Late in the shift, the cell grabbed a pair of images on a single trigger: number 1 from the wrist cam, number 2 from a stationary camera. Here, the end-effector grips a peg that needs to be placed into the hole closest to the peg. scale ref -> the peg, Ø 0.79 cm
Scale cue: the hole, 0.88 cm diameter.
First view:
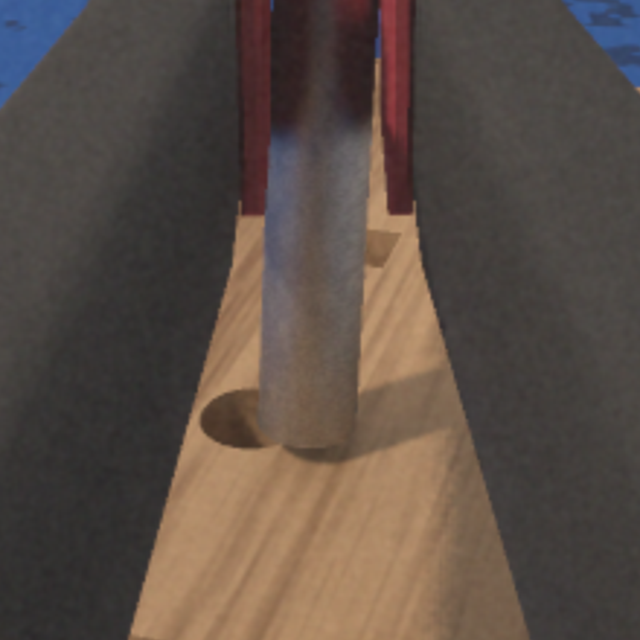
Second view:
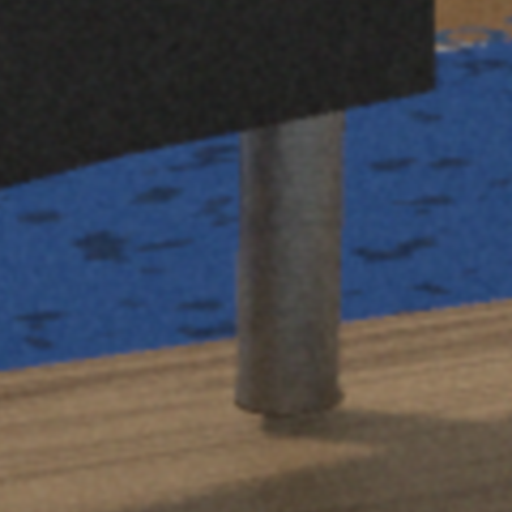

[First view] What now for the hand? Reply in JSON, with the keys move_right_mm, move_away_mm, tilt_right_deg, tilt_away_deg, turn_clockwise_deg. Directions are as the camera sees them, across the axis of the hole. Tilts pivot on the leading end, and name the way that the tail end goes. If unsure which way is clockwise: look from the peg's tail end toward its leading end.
{"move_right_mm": -4.4, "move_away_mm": 3.5, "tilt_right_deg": -3, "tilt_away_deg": -3, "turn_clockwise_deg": 0}
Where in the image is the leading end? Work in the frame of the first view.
[307, 421]
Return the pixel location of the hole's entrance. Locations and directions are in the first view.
[252, 417]
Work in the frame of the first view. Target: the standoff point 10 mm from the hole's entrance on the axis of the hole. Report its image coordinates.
[250, 310]
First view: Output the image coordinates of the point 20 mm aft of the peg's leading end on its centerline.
[317, 190]
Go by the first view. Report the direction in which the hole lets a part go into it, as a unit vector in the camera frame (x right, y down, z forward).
[0.00, 0.93, 0.36]
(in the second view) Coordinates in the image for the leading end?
[287, 397]
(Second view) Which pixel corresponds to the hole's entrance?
[290, 398]
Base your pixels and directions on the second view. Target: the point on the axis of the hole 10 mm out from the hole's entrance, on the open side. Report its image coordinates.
[284, 275]
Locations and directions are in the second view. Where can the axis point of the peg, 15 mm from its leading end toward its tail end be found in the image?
[290, 207]
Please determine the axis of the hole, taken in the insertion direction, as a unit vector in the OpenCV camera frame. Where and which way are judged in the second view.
[0.03, 0.98, 0.20]
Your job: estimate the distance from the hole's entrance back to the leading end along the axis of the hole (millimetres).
2
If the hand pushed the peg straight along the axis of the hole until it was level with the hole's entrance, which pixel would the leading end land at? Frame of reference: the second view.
[288, 420]
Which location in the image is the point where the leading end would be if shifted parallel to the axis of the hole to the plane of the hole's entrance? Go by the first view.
[307, 441]
